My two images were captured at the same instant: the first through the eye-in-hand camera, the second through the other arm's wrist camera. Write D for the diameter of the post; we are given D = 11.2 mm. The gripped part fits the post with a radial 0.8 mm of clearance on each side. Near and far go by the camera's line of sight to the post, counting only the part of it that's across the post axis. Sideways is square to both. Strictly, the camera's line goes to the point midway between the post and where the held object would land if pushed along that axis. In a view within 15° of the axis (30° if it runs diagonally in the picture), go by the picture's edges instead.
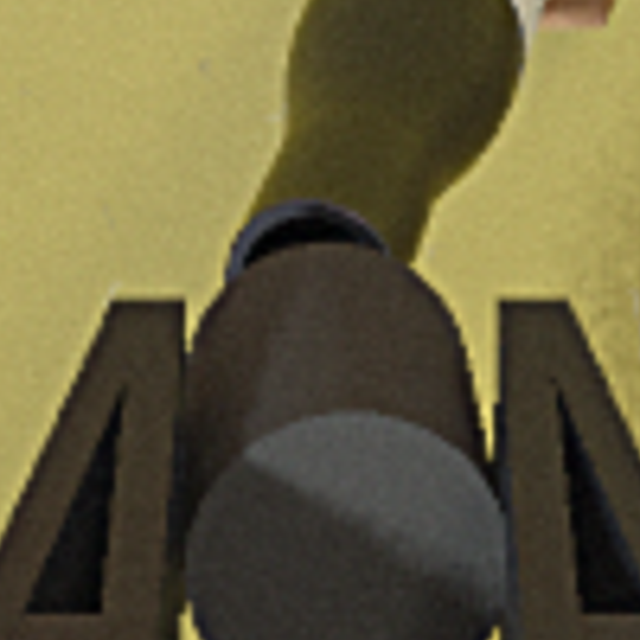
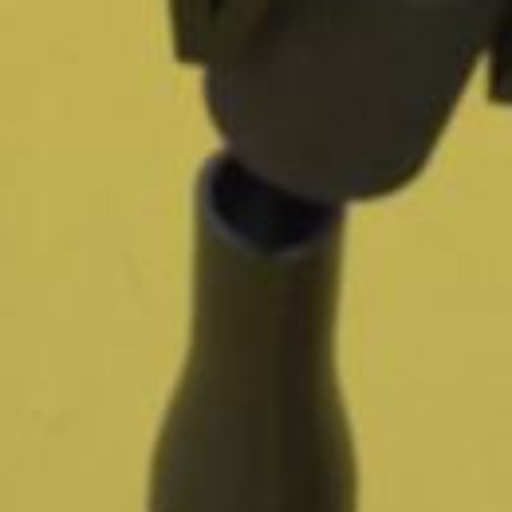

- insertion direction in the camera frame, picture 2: [0.01, 0.72, 0.69]
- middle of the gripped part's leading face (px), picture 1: (326, 379)
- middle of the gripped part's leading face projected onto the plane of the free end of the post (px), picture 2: (311, 200)
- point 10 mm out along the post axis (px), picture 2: (277, 103)
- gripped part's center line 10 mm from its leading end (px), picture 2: (360, 13)
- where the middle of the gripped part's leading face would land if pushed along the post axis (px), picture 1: (355, 300)
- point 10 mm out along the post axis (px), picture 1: (281, 359)
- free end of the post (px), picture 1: (311, 287)
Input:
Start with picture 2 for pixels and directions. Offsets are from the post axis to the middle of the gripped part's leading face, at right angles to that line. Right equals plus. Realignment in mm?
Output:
-2.9 mm
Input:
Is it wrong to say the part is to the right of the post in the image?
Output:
No
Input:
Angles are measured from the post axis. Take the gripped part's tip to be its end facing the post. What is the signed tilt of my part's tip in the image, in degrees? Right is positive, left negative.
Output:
-12.9°
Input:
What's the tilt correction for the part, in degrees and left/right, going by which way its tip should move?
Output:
12.9° right
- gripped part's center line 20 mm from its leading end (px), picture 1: (346, 559)
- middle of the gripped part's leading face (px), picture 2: (319, 105)
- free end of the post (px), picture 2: (271, 192)
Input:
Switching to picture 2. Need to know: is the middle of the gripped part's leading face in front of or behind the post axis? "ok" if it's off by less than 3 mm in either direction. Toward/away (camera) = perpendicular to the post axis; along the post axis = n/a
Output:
ok
